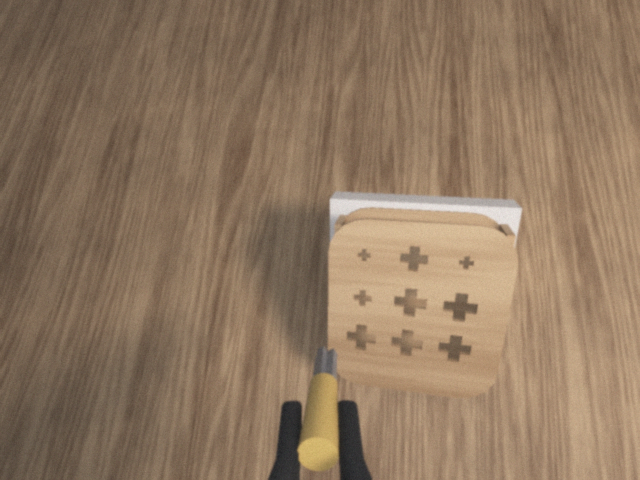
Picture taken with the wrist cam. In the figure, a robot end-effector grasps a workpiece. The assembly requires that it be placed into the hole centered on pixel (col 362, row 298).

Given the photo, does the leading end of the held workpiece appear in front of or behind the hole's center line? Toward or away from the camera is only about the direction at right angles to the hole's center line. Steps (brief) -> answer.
Tip at [326, 355], hole at [362, 298]
Gap along the axis ≈ 39.8 mm
Pushed straight in, it lands at [344, 296]
Its miss has a component of 3.5 px away from the viewer
Scale that way ≈ 2.11 px/mm
Offset = 3.5 / 2.11 = 1.7 mm
Answer: behind
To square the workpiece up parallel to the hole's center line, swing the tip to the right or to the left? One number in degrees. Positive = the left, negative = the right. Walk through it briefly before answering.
Tip at [326, 355]
30 mm back along its center line: [320, 421]
If it were straight, that would be at [303, 427]
The difference has a component of 15.2 px to the right
At about 3.97 px/mm, that's 15.2 / 3.97 = 3.8 mm
Its rear end leans asin(3.8 / 30) = 7° that way, so its tip points to the left
Answer: -7
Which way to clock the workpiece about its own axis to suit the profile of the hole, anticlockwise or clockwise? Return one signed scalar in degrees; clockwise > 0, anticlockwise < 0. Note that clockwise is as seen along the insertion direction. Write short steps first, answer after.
Across its tip, its midline runs from [317, 359] to [335, 350]
Matched to the hole, that would run from [315, 354] to [337, 355]
So it's rolled about 32° anticlockwise
Answer: 32
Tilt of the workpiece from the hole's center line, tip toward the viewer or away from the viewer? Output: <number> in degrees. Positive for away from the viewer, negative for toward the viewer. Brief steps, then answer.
If it were straight, the workpiece would be seen about 38° from end-on
It's seen about 32° from end-on
Its rear end leans 38 - 32 = 6° toward the viewer, so its tip points away from the viewer
Answer: 6
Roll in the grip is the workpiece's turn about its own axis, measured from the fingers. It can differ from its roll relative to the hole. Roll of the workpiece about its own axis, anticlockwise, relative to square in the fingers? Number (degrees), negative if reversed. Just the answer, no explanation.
31
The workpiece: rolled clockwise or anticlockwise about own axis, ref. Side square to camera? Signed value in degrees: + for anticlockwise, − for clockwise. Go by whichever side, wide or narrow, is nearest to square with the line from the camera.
35
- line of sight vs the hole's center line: 29 degrees
